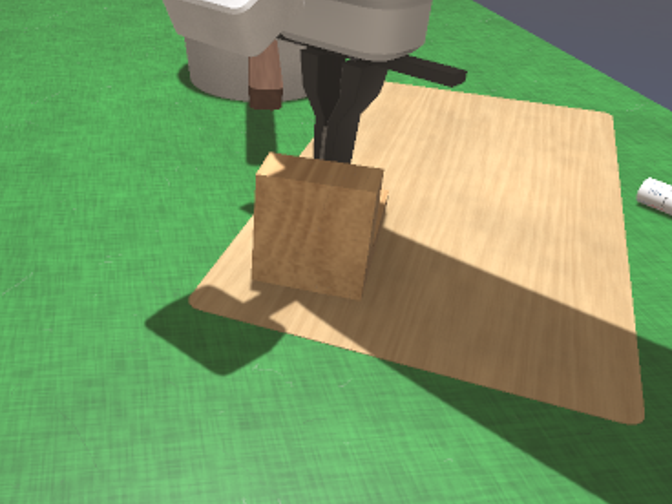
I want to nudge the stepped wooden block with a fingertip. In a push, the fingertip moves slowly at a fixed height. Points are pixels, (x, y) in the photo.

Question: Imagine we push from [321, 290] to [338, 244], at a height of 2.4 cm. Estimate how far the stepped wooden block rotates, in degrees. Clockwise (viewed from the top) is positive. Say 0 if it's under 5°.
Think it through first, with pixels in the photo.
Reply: In the photo, it goes mostly up.
The center of mass is at [321, 223].
The push's line passes right of the center of mass.
Pushing up, right of the center of mass, turns it counterclockwise.
Answer: -7
